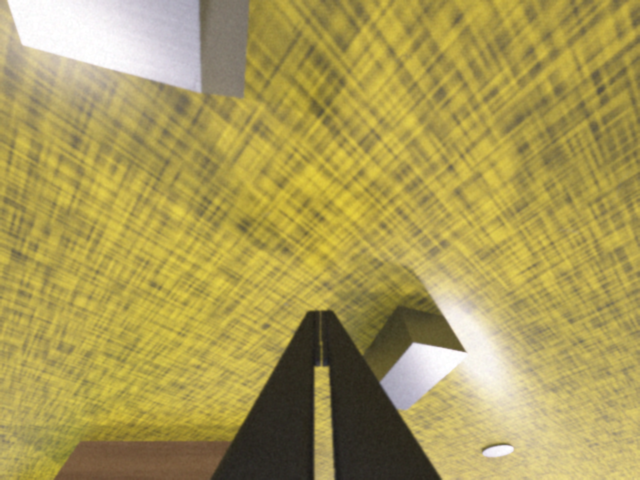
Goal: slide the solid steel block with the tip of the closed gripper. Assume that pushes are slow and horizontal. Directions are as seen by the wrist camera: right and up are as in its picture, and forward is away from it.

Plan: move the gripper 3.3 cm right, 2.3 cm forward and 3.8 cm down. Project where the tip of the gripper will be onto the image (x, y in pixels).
[388, 374]

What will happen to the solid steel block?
It slides, and turns counterclockwise by about 20° (seen from above).
